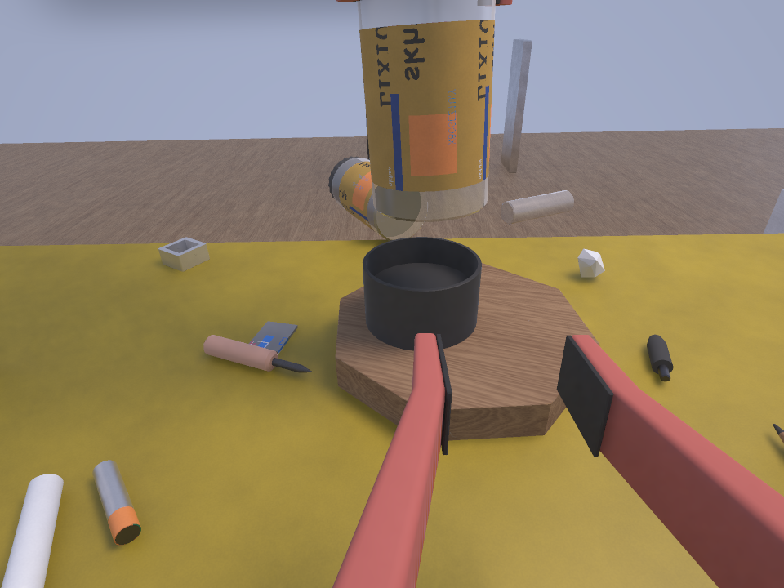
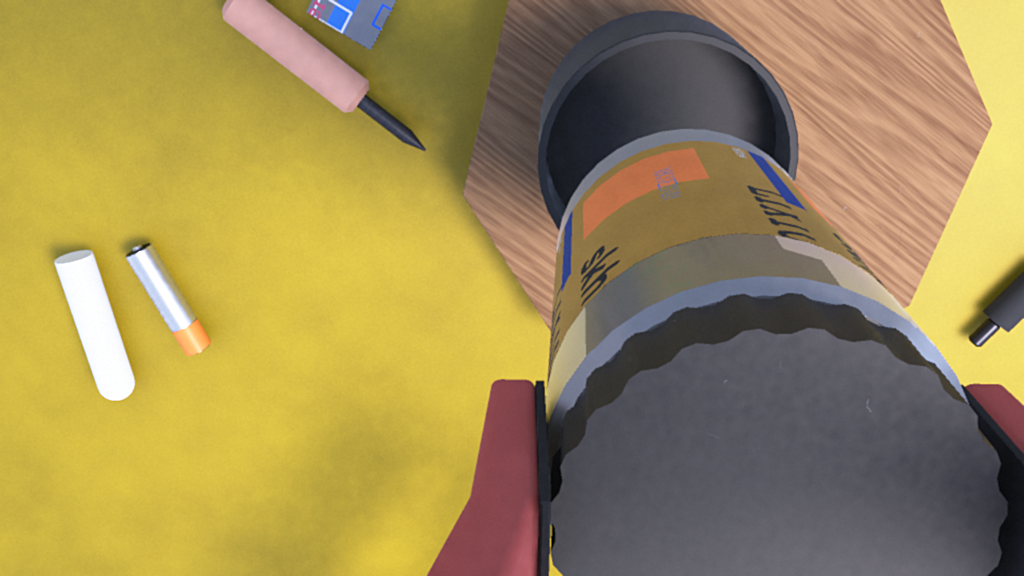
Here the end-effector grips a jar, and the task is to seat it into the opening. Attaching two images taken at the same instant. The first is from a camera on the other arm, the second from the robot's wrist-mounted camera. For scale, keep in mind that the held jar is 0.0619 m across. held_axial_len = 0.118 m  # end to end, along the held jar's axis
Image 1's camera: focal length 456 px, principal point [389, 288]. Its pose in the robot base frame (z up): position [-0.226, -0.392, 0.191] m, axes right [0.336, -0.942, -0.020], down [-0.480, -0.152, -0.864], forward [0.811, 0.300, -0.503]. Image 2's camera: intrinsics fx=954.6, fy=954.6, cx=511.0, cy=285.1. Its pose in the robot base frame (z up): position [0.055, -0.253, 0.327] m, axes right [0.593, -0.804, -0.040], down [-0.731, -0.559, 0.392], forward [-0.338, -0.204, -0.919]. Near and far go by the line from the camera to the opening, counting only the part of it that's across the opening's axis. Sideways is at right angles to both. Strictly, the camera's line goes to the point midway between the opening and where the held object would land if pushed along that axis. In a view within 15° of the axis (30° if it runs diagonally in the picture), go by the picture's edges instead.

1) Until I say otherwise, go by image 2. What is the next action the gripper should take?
Swing the jar's rear end 3.2 degrees away from the camera, pivoting on its leading end. Move the jar 4.4 mm right and 10.3 mm toward the camera. Then slide it straight in.

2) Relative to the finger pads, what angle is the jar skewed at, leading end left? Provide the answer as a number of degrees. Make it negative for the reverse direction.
-3.6
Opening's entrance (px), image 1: [421, 260]
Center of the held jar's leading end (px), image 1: [429, 203]
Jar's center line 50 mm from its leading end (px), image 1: [427, 106]
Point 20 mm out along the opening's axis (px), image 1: [422, 230]
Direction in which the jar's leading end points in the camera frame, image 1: [0.06, 0.88, 0.47]
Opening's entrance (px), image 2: [667, 163]
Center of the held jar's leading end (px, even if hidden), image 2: [682, 251]
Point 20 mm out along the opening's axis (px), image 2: [675, 184]
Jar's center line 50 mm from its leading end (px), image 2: [707, 330]
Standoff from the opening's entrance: 40.2 mm
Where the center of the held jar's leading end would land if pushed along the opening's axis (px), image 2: [664, 201]
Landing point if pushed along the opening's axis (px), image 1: [428, 268]

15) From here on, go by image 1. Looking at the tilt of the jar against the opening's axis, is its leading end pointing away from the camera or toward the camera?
Toward

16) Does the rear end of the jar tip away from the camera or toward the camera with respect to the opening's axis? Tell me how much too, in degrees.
Away, 2.1 degrees
